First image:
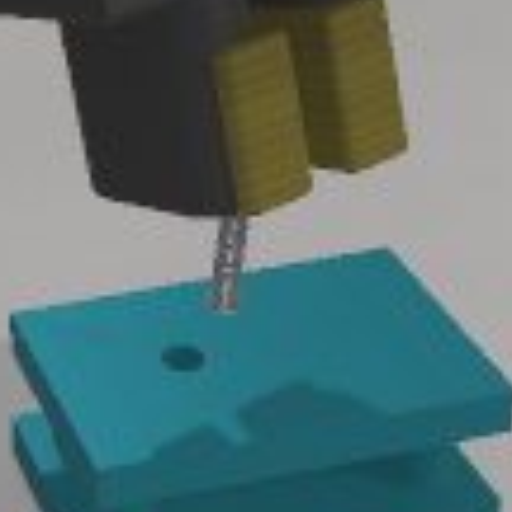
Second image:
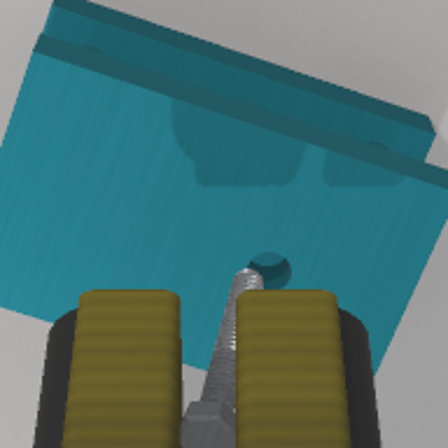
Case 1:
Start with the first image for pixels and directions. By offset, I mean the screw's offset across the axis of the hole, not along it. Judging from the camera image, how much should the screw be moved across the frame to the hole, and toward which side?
4 mm toward the left

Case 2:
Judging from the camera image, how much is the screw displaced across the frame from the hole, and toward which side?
4 mm toward the right

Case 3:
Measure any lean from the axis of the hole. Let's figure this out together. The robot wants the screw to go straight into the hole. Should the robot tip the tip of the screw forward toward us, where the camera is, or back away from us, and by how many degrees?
Back away from us, 10 degrees.

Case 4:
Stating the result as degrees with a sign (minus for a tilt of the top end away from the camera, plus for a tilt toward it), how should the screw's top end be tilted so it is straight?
+10°

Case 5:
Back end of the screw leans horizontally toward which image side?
Right

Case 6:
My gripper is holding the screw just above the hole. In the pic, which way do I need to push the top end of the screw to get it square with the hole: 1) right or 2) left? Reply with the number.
2

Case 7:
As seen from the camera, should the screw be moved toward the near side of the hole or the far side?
far
